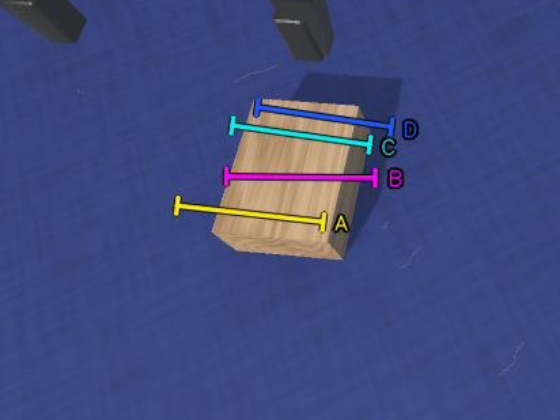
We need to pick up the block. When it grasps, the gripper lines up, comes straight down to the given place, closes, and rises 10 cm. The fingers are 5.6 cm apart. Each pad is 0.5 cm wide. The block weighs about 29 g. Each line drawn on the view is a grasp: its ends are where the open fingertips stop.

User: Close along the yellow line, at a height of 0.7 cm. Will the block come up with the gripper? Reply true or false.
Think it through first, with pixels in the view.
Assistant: Open fingertips: (177, 205) and (323, 221)
Way in: a finger hits the block at (310, 216).
Answer: false
